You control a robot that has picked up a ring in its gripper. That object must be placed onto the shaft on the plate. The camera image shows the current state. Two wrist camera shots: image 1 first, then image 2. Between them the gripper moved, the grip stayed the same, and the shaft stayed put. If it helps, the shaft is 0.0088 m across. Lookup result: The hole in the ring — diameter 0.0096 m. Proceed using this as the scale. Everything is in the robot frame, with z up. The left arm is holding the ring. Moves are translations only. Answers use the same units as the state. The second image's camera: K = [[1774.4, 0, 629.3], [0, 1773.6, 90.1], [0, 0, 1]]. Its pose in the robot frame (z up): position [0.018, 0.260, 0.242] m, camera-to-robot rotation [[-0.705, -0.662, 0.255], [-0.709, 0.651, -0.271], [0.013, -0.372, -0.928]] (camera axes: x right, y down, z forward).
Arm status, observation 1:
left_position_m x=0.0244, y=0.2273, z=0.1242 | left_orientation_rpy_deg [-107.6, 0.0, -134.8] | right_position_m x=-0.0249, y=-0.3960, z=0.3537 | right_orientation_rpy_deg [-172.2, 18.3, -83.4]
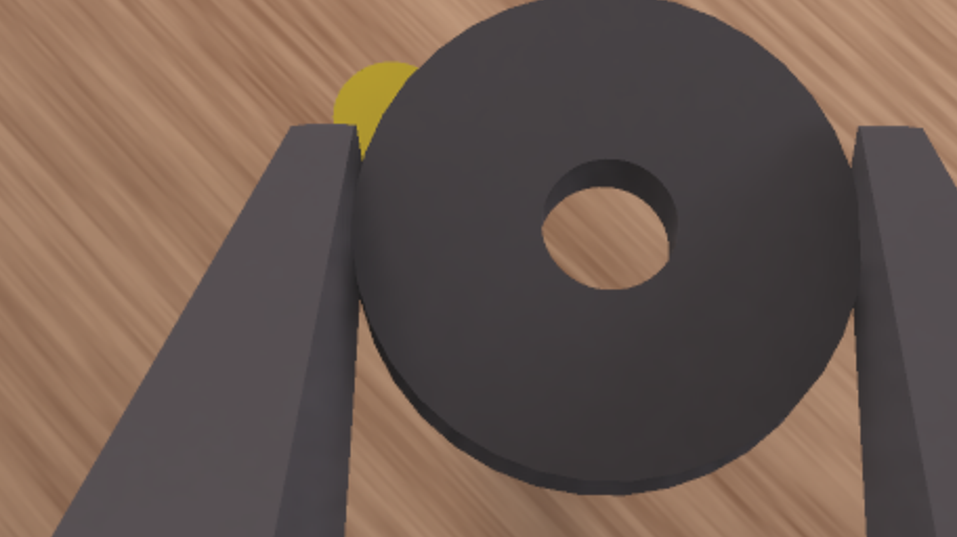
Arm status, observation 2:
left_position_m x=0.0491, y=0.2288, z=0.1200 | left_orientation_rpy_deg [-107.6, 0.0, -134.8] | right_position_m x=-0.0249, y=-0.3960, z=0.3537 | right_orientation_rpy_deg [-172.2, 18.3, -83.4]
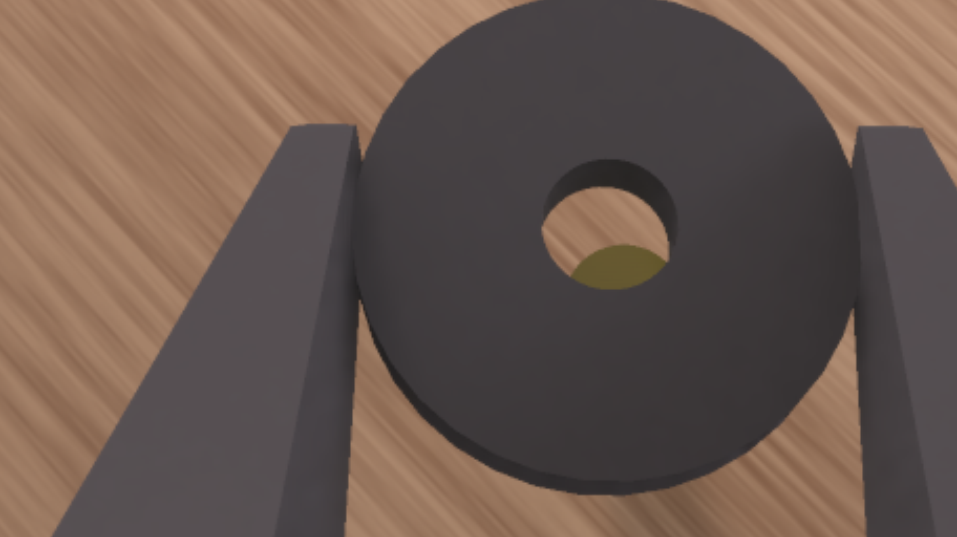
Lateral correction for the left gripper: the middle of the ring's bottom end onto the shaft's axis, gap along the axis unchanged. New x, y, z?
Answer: x=0.0455, y=0.2303, z=0.1200
